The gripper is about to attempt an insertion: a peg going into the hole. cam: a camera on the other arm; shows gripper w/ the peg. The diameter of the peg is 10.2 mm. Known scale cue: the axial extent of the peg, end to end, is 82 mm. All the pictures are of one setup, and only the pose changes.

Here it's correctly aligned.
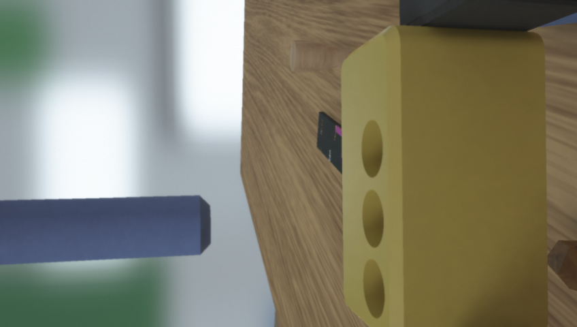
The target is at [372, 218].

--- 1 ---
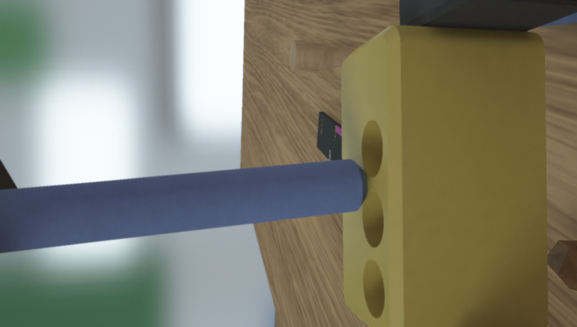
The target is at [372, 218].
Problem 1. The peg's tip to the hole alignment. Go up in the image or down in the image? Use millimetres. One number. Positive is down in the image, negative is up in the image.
6.5
